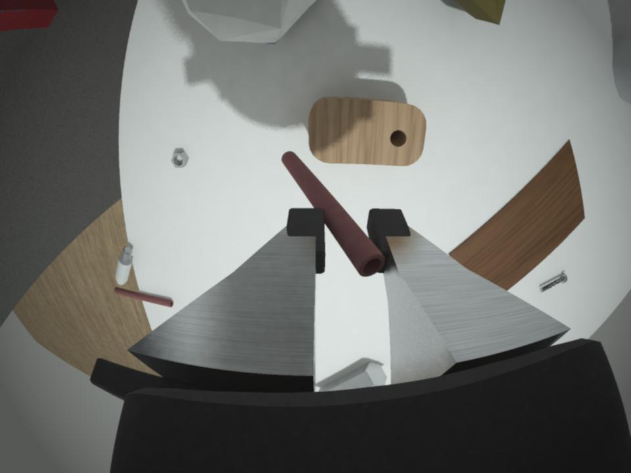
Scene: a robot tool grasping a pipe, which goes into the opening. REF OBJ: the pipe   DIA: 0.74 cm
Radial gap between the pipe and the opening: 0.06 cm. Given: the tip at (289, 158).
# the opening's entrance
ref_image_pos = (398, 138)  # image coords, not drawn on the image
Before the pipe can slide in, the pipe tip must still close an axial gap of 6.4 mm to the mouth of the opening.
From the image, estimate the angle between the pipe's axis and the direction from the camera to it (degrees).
25°

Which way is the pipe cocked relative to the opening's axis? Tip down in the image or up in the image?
Up

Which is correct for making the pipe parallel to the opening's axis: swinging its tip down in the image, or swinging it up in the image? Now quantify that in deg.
Down, 5°

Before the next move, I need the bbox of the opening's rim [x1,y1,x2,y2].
[390, 130, 406, 146]

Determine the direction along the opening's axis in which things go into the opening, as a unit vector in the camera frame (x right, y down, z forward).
[0.00, -0.55, 0.83]

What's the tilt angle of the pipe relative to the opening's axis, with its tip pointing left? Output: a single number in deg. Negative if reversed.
21

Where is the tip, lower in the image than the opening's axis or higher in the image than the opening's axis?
Lower

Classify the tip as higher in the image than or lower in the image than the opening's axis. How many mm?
Lower, 10 mm

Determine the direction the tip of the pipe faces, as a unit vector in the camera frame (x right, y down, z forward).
[-0.35, -0.58, 0.73]

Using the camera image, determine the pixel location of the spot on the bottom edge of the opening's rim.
(397, 146)

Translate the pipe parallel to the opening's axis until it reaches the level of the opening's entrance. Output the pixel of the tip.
(290, 155)

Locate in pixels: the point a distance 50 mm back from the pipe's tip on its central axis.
(332, 213)
